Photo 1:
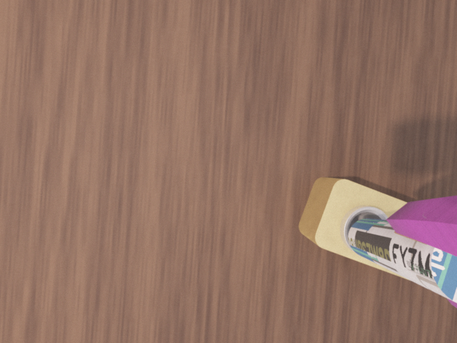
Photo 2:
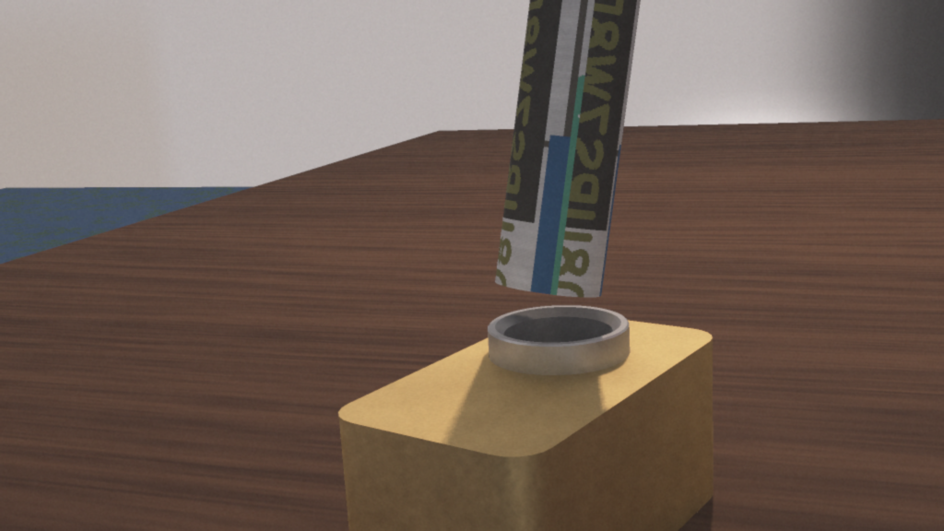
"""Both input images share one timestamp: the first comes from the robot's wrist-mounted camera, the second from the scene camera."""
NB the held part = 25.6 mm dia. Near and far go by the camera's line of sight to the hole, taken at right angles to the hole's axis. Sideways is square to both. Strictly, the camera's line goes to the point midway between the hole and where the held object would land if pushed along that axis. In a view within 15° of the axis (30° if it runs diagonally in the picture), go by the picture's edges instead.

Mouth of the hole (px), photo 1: (368, 231)
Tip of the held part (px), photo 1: (368, 238)
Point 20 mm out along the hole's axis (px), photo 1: (384, 238)
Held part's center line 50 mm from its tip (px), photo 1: (400, 247)
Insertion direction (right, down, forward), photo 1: [-0.06, -0.02, 1.00]
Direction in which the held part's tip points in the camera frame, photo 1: [0.11, 0.12, 0.99]
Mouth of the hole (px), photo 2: (557, 323)
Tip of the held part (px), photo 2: (548, 288)
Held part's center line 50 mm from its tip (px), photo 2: (574, 78)
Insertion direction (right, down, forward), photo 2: [0.06, 0.97, 0.22]
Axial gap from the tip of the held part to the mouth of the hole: 7.7 mm
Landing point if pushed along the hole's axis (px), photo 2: (549, 318)
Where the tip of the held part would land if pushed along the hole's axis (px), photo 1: (362, 235)
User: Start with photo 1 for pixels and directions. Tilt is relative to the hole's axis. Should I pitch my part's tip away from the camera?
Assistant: No.
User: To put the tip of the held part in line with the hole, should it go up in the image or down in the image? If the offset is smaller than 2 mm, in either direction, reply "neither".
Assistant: Up
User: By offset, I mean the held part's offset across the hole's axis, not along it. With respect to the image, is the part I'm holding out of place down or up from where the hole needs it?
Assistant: down
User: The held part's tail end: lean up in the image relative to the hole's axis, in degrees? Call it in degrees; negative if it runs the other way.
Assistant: 3
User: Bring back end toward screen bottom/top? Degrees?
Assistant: Toward screen bottom, 3°
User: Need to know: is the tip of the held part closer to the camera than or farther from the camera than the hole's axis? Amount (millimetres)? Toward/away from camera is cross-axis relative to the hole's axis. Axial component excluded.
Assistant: Closer, 2.4 mm
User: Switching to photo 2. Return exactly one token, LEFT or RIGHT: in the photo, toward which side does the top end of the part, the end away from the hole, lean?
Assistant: RIGHT
